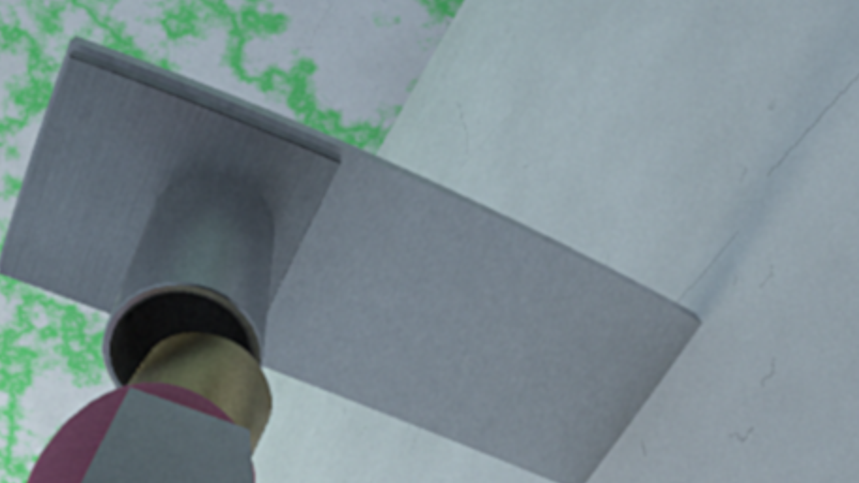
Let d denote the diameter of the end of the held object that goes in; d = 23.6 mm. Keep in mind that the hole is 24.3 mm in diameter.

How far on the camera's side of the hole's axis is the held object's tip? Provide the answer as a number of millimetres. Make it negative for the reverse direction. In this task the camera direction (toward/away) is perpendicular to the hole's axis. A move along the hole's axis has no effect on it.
-2.5
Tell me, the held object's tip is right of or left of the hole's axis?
Right
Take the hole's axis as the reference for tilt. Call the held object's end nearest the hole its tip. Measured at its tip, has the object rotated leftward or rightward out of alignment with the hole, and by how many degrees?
Rightward, 12°
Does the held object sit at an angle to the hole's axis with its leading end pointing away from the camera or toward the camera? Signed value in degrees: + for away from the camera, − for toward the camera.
-4
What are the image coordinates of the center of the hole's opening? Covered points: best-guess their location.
(181, 356)
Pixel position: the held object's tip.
(208, 389)
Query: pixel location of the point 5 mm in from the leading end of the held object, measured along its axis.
(198, 405)
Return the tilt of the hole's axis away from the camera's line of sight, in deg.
31
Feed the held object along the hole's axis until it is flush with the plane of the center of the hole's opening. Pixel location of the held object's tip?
(210, 374)
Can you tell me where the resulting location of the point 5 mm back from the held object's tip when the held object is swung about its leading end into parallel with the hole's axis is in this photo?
(205, 405)
